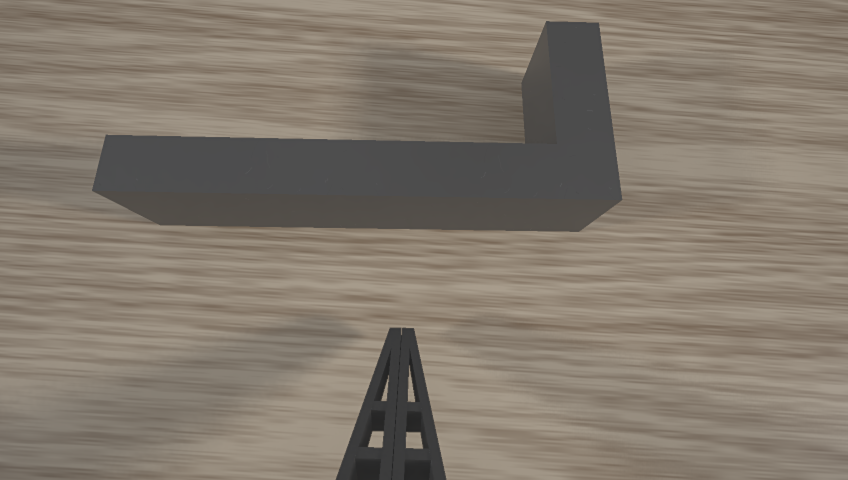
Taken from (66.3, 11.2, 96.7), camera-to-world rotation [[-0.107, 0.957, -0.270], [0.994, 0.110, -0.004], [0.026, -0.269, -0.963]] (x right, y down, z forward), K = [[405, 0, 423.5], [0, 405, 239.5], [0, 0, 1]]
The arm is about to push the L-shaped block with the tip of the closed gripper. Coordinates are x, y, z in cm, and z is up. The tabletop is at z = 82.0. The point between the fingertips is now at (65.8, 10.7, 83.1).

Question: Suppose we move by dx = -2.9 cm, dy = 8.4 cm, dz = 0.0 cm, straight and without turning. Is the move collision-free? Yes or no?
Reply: Yes

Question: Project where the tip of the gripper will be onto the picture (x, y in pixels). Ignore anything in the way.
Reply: (653, 275)

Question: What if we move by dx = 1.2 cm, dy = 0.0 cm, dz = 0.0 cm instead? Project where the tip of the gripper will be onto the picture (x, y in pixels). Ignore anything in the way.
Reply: (397, 374)

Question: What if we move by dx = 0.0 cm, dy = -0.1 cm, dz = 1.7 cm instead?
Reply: (396, 332)
